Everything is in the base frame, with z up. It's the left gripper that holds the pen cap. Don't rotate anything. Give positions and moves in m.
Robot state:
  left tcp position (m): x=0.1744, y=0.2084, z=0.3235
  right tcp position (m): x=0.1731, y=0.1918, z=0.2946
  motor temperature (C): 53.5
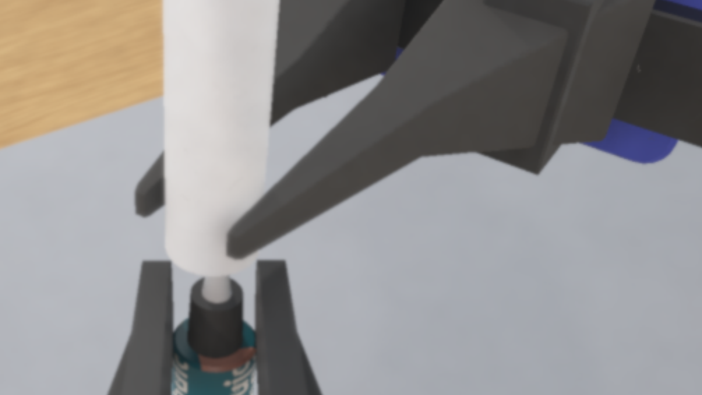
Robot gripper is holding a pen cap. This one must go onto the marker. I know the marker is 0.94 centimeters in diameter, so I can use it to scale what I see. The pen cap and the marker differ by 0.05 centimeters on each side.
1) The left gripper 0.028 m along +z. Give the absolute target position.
x=0.1744, y=0.2084, z=0.3515
